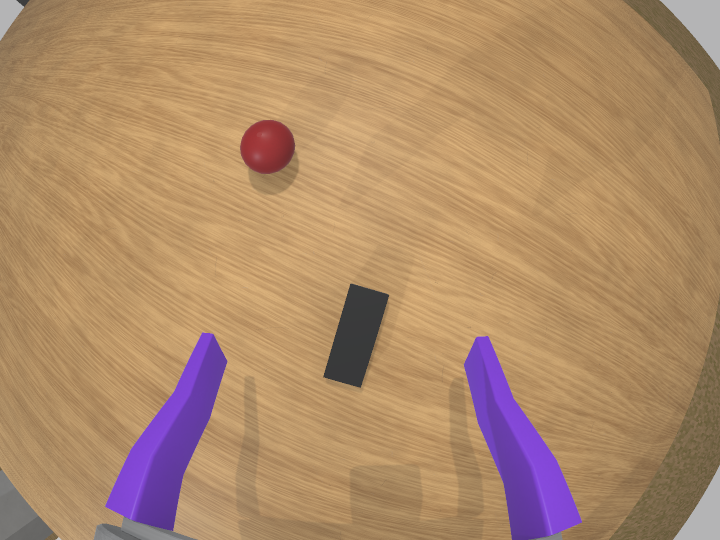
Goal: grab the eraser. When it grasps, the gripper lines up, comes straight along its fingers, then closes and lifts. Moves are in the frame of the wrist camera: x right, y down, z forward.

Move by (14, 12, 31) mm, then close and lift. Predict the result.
It's held firmly, and lifts cleanly.
